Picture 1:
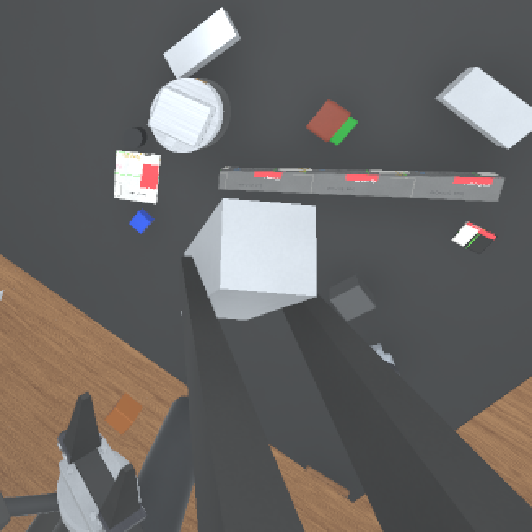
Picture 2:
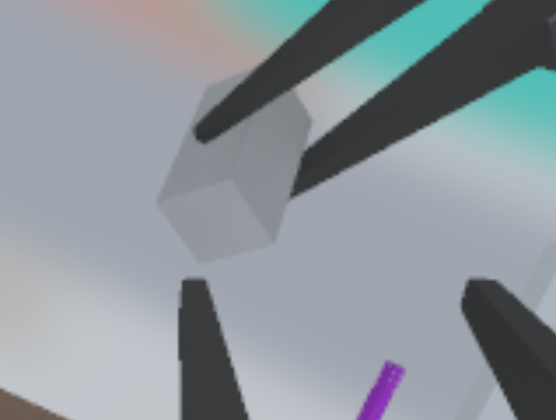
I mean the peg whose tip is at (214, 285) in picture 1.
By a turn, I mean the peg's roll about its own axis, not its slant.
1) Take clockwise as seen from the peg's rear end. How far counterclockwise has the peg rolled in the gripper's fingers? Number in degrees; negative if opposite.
-5
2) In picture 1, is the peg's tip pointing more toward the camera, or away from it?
away
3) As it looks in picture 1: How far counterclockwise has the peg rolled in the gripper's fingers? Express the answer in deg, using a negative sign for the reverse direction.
-5
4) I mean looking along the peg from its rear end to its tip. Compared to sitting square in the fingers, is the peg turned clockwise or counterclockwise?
clockwise
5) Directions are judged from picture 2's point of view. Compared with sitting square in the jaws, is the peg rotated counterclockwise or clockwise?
counterclockwise
